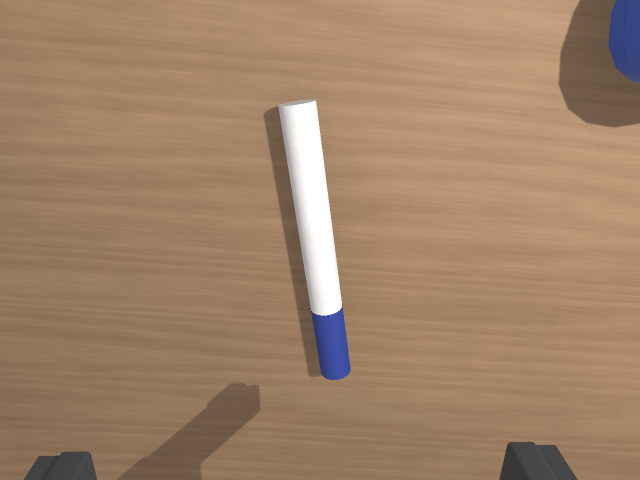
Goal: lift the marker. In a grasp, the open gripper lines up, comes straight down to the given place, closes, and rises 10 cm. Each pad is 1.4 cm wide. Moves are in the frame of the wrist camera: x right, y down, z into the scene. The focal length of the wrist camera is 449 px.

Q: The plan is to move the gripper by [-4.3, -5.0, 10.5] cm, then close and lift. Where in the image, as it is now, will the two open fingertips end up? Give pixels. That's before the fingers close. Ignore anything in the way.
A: [117, 253] and [323, 252]

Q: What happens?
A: A finger hits the marker on the way in.

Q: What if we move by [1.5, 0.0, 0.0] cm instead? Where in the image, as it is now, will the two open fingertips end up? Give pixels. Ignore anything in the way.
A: [158, 476] and [560, 466]

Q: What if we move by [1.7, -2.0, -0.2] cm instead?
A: [166, 395] and [576, 388]

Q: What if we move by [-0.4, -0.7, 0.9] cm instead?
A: [98, 431] and [472, 424]
